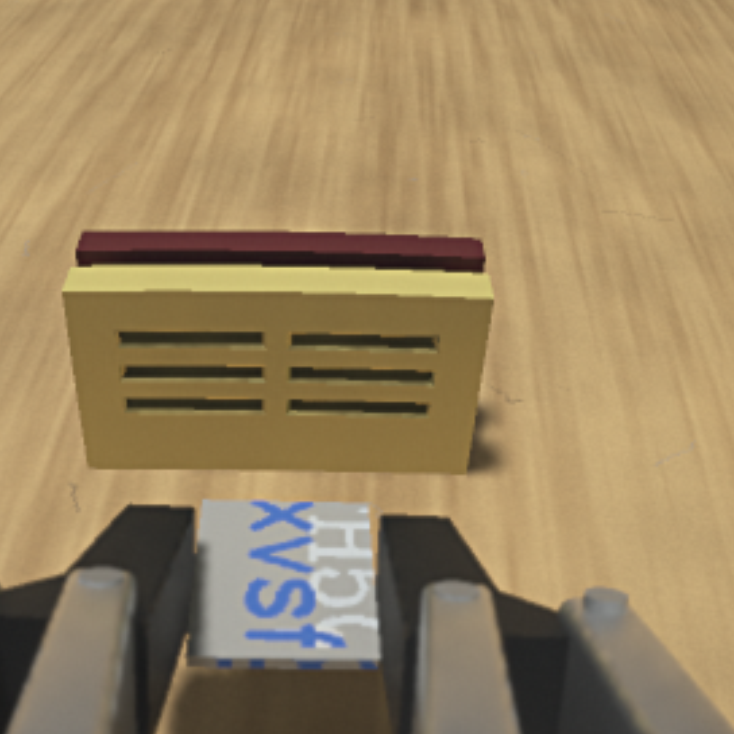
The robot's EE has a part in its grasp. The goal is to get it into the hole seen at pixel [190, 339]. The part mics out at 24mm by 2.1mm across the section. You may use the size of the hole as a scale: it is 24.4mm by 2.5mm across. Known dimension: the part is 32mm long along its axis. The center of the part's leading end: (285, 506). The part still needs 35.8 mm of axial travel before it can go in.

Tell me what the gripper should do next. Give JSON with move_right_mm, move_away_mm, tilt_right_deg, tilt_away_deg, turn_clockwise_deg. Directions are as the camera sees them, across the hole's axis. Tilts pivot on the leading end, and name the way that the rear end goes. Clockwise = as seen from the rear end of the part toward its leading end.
{"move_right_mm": -17.1, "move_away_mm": -2.2, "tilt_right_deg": 0, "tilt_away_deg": 7, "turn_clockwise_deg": -1}
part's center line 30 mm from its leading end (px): (282, 652)
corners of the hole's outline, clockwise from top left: (118, 333), (262, 334), (262, 346), (119, 345)
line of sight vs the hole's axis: 36 degrees
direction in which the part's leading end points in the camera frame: [-0.06, -0.65, 0.76]
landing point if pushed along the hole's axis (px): (289, 359)
